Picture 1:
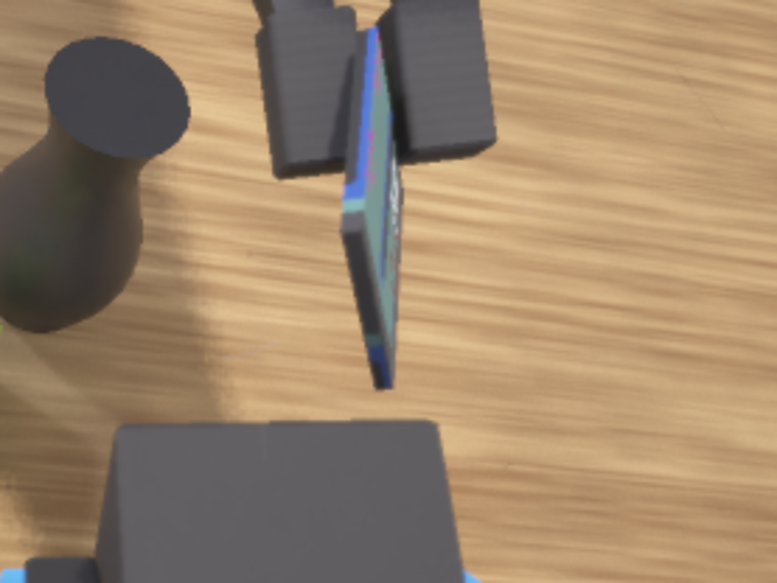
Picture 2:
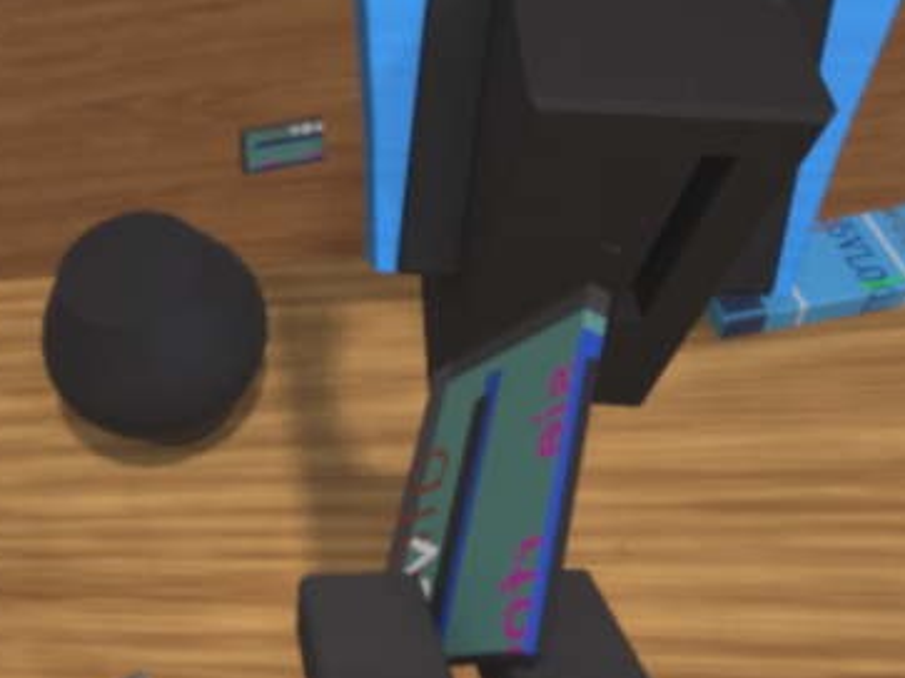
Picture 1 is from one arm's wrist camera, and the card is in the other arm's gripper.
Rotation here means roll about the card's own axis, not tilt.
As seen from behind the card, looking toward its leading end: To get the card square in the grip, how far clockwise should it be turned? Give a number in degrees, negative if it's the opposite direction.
-18.9
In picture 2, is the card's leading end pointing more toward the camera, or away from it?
away
